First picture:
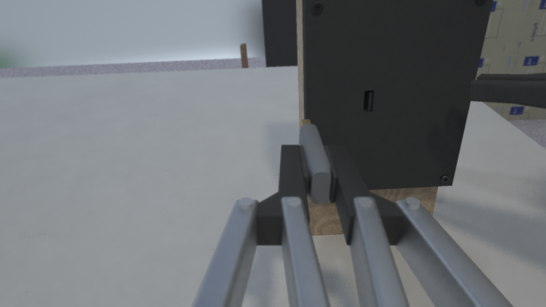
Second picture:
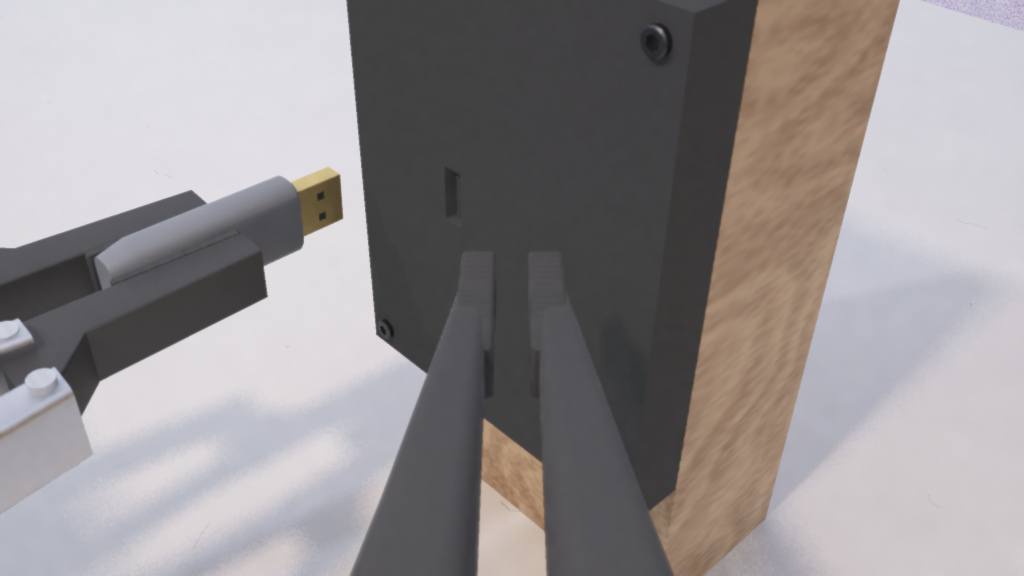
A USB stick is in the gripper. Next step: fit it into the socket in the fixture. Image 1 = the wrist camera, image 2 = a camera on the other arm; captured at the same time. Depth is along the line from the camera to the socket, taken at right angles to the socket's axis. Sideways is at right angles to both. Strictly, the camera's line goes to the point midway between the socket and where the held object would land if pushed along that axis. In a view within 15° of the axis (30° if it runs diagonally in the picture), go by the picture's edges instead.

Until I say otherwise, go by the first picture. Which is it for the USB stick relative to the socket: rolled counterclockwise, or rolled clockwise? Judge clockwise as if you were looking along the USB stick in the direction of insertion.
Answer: clockwise
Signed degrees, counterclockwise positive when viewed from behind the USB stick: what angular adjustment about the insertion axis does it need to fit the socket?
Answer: +4
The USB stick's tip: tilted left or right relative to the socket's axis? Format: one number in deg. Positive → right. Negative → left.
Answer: -1
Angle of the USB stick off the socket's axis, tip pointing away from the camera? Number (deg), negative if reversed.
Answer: -1
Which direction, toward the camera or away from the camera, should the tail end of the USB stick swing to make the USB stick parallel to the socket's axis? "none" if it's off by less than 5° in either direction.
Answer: none
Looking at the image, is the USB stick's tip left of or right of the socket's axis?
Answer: left
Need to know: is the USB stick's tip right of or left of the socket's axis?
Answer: left
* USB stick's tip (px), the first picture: (305, 130)
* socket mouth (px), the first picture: (368, 102)
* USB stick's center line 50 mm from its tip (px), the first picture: (319, 183)
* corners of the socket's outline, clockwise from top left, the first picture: (364, 90), (374, 90), (372, 113), (363, 113)
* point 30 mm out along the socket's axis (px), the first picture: (385, 125)
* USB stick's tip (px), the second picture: (336, 192)
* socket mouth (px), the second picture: (452, 197)
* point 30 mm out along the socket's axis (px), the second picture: (327, 253)
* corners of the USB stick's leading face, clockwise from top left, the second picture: (328, 165), (341, 174), (344, 219), (332, 210)
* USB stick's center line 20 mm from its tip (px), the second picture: (259, 226)
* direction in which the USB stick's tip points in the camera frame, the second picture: [0.71, -0.41, 0.57]
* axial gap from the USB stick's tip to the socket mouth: 6 mm
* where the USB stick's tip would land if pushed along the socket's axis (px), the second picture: (359, 183)
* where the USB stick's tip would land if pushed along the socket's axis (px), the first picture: (304, 125)
